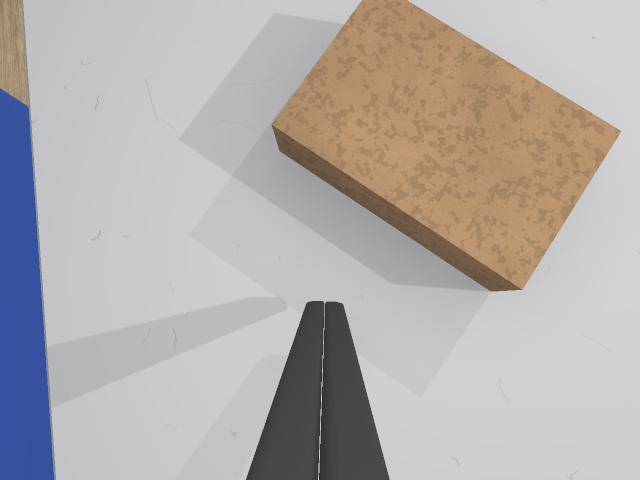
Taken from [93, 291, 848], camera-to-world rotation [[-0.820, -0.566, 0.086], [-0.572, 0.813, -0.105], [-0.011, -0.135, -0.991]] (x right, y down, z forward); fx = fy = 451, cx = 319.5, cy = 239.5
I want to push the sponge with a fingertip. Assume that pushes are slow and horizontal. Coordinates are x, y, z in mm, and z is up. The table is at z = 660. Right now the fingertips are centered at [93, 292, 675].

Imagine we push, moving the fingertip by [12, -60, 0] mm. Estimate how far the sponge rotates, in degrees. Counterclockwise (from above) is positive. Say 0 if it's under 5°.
-8

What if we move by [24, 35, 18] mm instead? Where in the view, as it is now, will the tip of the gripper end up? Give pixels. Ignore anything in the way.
[207, 351]

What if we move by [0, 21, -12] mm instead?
[294, 348]
